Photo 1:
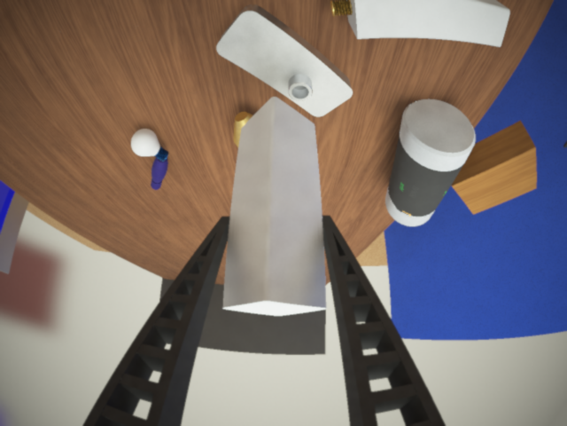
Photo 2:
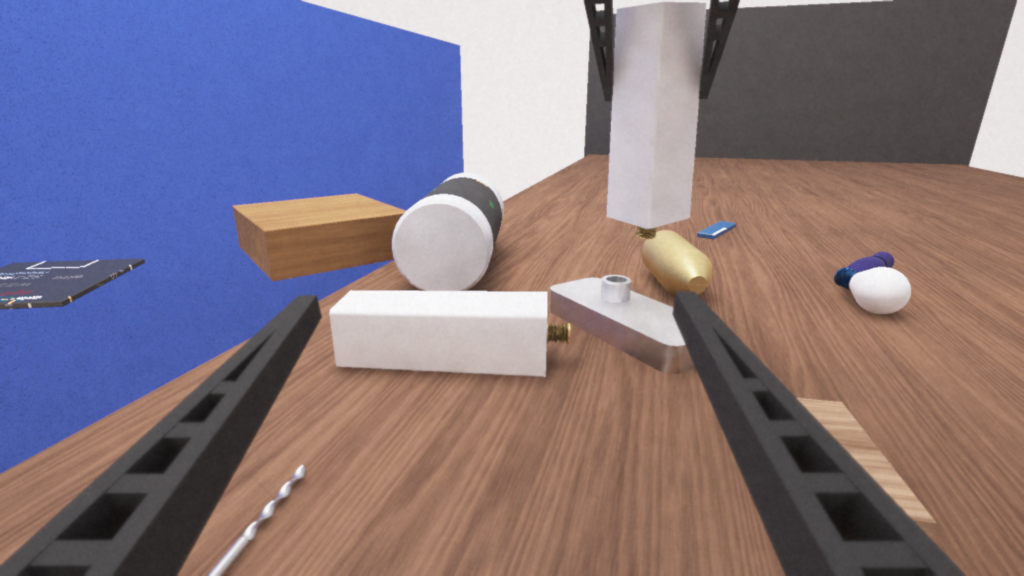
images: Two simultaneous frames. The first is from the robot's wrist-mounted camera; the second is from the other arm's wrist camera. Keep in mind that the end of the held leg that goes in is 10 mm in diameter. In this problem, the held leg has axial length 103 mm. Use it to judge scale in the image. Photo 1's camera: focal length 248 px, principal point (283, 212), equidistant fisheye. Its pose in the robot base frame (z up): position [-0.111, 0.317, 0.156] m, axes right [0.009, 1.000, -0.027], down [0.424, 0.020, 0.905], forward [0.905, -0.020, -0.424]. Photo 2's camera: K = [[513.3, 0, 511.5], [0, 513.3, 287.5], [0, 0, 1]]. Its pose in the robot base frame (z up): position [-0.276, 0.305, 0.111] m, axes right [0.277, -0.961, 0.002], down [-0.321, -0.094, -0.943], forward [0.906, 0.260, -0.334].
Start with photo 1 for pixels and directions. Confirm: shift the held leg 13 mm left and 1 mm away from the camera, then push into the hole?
Not yet. That move goes the wrong way. Tilt the held leg's rear end 4.8 degrees away from the camera, pivoting on its tip. Shift the held leg 13 mm right and 1 mm away from the camera. Then guide it straight in.
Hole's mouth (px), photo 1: (300, 92)
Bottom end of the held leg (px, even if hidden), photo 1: (277, 115)
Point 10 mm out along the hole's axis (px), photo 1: (300, 101)
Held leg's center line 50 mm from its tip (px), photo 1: (275, 185)
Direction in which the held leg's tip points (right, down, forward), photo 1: [0.00, -0.87, 0.50]
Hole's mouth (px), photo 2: (616, 279)
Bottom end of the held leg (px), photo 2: (646, 236)
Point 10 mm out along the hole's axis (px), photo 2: (617, 261)
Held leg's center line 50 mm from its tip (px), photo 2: (652, 134)
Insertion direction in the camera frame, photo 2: [0.00, 0.94, 0.33]
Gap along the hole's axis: 25 mm
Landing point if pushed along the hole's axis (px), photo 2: (642, 282)
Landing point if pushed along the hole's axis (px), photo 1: (279, 90)
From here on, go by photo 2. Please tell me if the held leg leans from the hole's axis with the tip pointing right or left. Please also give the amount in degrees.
Right, 1.6 degrees
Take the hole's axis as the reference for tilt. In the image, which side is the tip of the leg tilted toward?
Right
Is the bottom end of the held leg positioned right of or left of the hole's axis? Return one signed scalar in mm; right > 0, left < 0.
13
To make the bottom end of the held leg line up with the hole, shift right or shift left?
Left
